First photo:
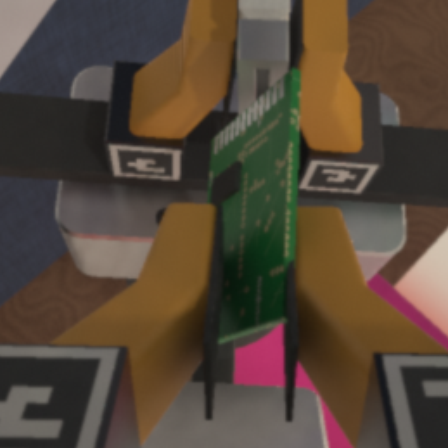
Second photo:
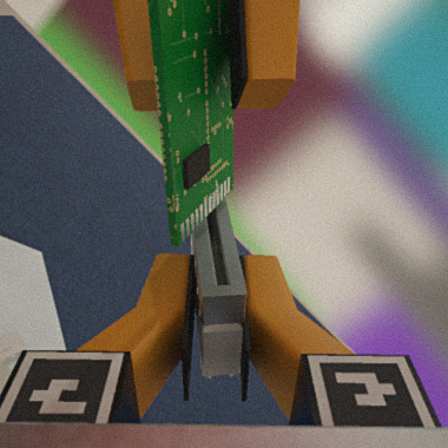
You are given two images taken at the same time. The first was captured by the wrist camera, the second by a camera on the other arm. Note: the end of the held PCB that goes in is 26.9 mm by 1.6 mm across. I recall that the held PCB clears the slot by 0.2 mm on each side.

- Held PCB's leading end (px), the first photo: (252, 107)
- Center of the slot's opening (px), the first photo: (261, 109)
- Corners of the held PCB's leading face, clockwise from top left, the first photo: (212, 138), (292, 66), (301, 70), (220, 140)
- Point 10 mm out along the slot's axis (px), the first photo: (259, 162)
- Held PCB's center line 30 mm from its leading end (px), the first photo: (241, 279)
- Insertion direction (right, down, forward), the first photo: [0.02, -0.96, 0.27]
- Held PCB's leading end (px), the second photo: (205, 214)
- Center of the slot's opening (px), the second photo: (215, 238)
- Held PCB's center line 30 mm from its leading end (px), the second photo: (198, 50)
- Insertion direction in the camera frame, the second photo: [-0.02, 0.75, 0.66]
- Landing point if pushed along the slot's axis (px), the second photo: (205, 224)
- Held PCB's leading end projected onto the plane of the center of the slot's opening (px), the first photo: (252, 94)
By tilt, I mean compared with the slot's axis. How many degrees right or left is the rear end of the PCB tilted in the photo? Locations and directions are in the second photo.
2° left.
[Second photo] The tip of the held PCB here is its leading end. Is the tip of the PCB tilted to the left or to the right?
The tip is tilted to the right.
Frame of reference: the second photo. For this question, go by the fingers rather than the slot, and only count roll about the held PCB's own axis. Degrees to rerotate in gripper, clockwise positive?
-29°
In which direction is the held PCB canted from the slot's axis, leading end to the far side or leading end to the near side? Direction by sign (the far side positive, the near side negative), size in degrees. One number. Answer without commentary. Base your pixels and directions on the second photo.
-5
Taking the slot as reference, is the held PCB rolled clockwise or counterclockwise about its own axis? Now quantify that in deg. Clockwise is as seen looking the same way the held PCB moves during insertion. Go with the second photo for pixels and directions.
Clockwise, 29°
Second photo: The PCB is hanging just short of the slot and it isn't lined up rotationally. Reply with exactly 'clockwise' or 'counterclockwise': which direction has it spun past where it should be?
clockwise
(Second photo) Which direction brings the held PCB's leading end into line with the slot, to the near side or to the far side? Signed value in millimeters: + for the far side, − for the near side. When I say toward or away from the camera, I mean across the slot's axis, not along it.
-5
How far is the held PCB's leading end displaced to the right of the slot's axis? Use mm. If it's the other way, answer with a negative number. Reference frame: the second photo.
-2
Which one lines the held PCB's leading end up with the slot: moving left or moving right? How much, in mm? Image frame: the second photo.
Right, 2 mm
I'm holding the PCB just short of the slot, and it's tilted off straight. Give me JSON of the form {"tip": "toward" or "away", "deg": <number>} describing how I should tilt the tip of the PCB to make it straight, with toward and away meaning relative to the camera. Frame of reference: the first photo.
{"tip": "toward", "deg": 5}
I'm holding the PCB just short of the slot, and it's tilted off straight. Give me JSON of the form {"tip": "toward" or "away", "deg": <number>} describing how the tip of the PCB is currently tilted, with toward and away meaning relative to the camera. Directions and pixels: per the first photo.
{"tip": "away", "deg": 5}
